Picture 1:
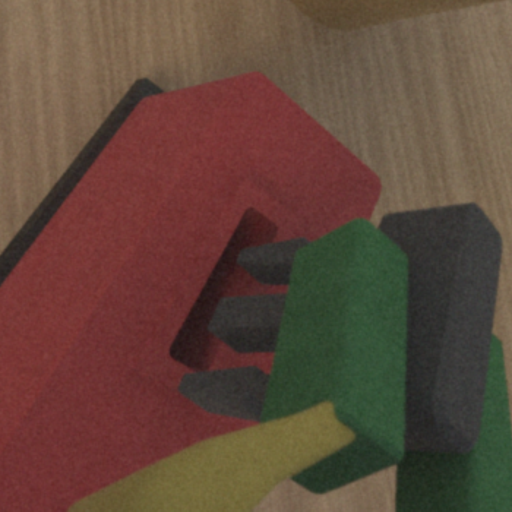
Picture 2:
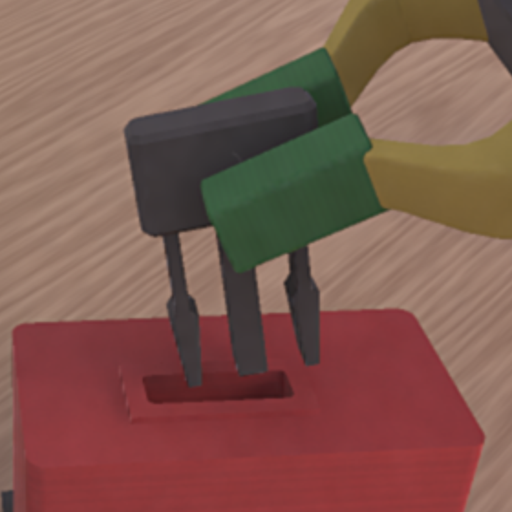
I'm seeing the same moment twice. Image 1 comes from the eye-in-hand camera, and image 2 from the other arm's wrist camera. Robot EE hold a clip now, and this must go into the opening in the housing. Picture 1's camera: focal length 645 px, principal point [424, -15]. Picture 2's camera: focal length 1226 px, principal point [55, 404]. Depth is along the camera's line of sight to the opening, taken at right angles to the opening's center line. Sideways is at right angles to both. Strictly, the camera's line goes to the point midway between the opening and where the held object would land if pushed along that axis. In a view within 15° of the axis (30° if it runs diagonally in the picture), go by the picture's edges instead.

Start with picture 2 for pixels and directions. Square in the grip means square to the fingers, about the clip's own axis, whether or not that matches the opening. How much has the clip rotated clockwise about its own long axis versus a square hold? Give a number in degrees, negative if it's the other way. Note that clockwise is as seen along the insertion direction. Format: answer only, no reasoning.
-1
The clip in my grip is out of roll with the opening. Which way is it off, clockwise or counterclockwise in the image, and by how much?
Clockwise, by 3°.
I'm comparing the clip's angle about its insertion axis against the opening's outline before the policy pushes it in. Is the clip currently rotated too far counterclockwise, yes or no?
No.
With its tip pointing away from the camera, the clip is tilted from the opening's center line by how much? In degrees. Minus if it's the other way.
-4
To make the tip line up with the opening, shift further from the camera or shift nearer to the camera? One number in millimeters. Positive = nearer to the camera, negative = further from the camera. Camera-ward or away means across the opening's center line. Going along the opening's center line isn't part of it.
2.8
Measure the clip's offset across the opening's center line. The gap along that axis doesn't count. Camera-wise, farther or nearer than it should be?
Farther
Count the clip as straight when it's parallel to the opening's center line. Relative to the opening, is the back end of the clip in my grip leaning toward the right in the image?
No
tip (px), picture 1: [227, 325]
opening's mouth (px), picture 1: [228, 285]
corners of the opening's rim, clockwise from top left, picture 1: [249, 204], [280, 227], [204, 376], [165, 354]
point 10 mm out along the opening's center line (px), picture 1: [263, 290]
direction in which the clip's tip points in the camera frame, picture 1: [-0.86, 0.27, 0.44]
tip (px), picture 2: [250, 364]
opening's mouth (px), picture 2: [217, 386]
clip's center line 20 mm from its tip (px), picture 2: [236, 257]
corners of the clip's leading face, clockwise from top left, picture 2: [183, 365], [311, 342], [320, 364], [188, 387]
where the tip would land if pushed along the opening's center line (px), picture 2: [248, 380]
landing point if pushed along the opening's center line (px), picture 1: [216, 323]
